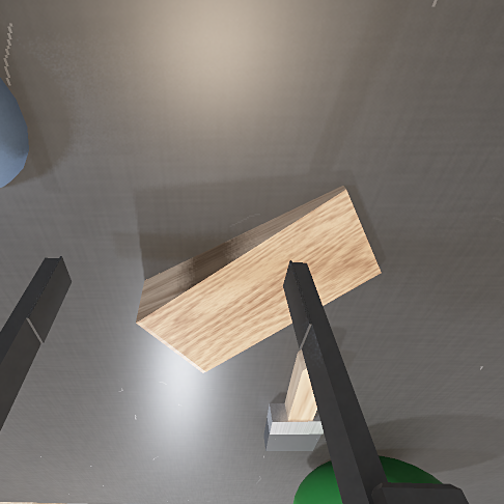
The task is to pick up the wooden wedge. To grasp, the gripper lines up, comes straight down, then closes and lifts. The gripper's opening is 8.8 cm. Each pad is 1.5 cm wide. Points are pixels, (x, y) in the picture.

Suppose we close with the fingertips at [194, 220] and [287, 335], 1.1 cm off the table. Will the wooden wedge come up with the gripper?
Yes.
